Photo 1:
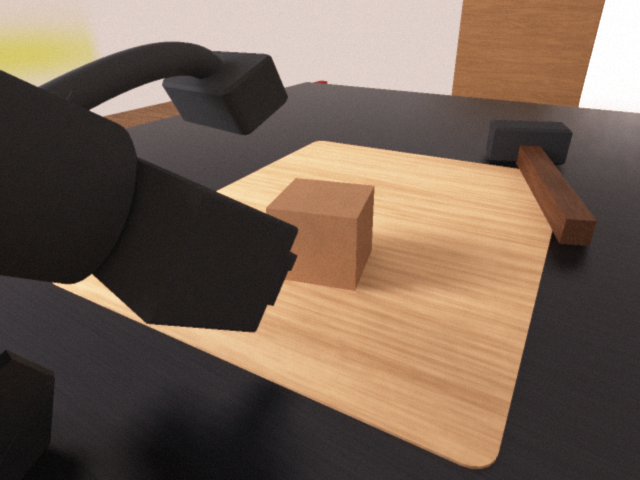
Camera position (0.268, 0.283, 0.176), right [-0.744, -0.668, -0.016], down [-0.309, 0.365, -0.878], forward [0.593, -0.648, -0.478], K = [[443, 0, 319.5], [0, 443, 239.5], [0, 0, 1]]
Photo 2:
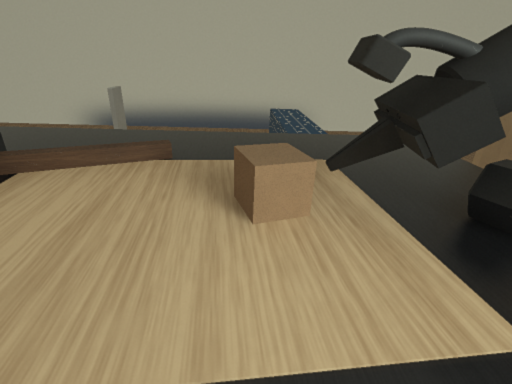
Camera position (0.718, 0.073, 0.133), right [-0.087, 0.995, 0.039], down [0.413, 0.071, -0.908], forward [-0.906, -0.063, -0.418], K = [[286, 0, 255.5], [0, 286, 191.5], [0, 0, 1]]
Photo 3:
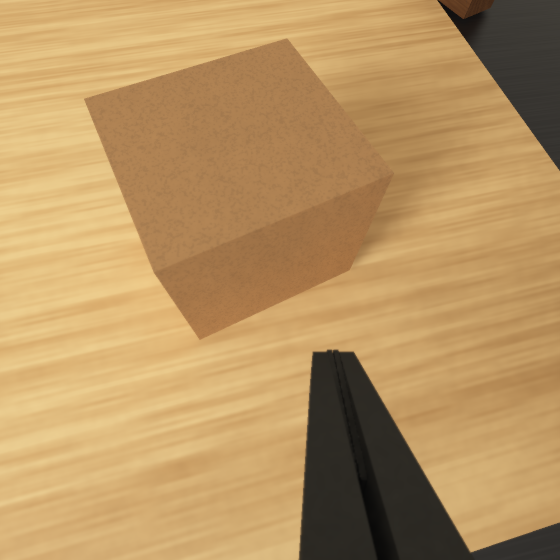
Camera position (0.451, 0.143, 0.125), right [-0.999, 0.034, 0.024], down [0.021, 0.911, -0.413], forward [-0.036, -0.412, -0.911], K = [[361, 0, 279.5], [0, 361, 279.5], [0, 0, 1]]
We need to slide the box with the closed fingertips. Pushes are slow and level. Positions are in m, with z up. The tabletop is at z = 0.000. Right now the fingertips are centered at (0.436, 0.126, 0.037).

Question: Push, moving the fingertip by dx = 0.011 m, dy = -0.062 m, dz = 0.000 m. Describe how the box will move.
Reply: It slides, and turns counterclockwise by about 25° (seen from above).

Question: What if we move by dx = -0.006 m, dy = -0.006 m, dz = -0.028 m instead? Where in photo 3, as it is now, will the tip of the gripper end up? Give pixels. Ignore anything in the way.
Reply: (333, 361)

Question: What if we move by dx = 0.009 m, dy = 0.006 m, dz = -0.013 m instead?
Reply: (292, 396)

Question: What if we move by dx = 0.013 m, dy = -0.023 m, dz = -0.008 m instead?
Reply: (273, 289)

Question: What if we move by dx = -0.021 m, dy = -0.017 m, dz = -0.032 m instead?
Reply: (371, 332)

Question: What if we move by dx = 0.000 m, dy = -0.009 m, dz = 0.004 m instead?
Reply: (329, 322)

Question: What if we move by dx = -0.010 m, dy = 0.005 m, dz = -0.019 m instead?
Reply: (355, 395)
